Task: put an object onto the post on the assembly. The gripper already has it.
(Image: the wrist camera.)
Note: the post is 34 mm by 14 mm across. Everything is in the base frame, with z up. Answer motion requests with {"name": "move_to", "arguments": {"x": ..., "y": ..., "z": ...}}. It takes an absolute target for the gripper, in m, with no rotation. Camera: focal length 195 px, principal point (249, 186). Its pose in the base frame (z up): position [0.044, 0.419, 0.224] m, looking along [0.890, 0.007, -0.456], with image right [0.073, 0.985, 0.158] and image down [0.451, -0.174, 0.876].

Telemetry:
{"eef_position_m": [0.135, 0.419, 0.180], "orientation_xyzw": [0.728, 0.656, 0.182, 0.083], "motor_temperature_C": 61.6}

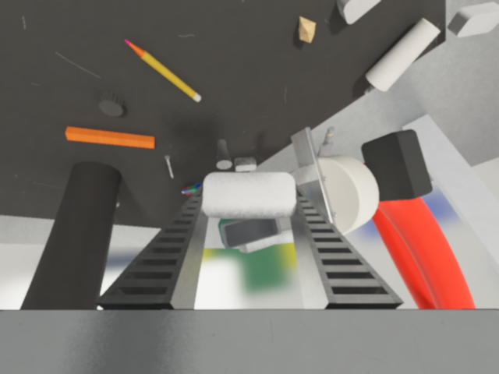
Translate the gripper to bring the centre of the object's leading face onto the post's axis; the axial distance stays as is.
{"name": "move_to", "arguments": {"x": 0.142, "y": 0.418, "z": 0.196}}
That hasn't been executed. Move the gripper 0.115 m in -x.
{"name": "move_to", "arguments": {"x": 0.020, "y": 0.419, "z": 0.180}}
